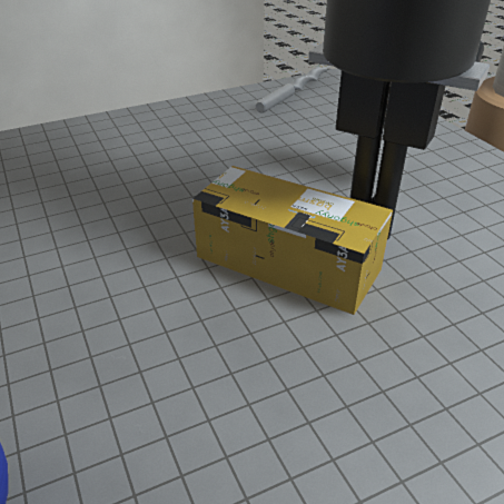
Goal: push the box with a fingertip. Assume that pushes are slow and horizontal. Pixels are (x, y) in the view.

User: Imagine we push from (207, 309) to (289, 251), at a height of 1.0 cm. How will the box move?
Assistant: It slides along with almost no turn.
